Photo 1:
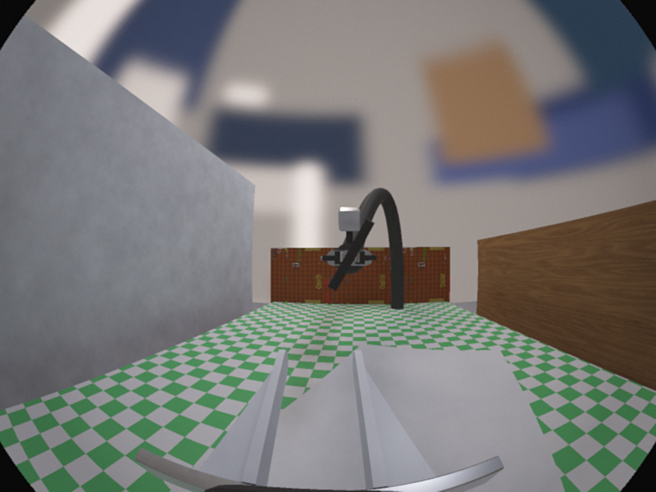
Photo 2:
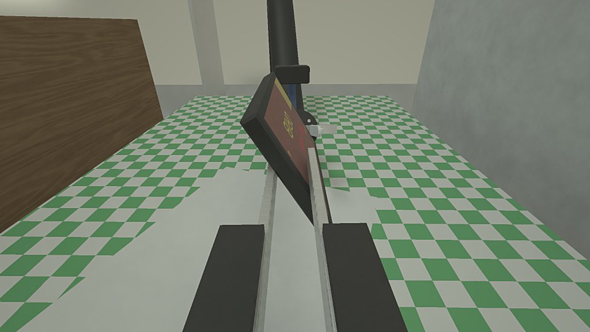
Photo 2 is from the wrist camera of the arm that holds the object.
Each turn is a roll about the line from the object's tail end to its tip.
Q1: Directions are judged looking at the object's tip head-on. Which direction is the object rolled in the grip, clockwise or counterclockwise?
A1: clockwise
